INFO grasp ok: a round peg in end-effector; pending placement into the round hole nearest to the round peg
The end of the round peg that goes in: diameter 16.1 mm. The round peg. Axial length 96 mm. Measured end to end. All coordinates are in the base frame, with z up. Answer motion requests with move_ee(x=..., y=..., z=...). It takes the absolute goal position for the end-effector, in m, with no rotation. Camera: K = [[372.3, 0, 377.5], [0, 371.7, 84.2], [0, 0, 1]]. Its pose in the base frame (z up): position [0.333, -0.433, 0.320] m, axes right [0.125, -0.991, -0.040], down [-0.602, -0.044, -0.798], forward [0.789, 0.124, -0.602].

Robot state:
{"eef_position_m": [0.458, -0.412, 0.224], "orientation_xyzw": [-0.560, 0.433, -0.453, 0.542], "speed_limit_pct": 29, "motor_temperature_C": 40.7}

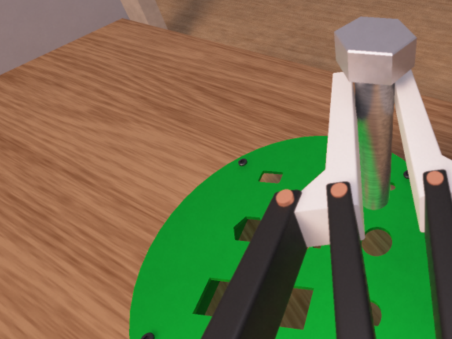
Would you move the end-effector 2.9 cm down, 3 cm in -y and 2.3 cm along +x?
move_ee(x=0.481, y=-0.442, z=0.195)

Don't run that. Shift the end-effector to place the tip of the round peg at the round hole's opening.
move_ee(x=0.459, y=-0.411, z=0.180)
